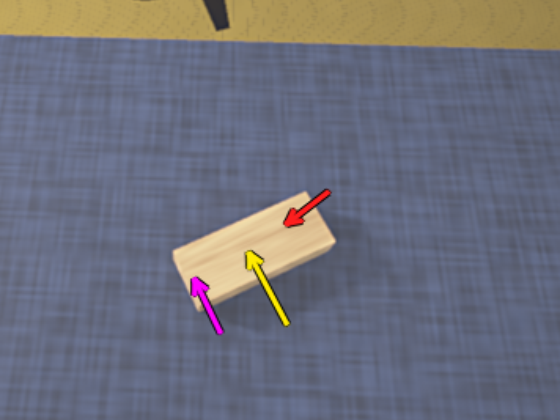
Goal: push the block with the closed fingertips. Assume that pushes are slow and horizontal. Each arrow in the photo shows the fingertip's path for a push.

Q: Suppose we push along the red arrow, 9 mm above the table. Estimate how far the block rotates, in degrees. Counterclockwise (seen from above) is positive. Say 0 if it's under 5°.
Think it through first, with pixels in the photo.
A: The push goes from (327, 192) to (287, 223).
In the photo, it goes mostly left.
The center of mass is at (252, 251).
The push's line passes through the center of mass.
Pushing left, through the center of mass, slides it with almost no turn.
Answer: 0
